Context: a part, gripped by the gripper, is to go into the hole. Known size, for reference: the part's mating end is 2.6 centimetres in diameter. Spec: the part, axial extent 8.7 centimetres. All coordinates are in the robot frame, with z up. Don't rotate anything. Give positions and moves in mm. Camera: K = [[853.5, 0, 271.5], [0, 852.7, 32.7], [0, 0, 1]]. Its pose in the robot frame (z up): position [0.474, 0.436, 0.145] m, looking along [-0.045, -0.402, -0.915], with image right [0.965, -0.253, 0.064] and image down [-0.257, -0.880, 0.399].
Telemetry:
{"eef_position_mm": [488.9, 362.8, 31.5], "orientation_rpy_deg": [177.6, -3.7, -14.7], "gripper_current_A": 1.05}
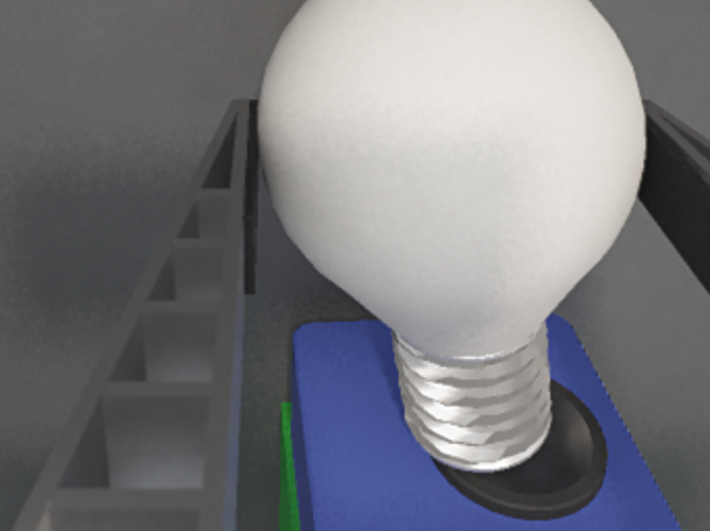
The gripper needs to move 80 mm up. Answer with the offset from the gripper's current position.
[0.0, 0.0, 80.0]
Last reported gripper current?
1.05 A
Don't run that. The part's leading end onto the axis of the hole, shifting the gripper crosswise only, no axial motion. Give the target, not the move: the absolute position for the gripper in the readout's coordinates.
[495.1, 361.1, 33.0]
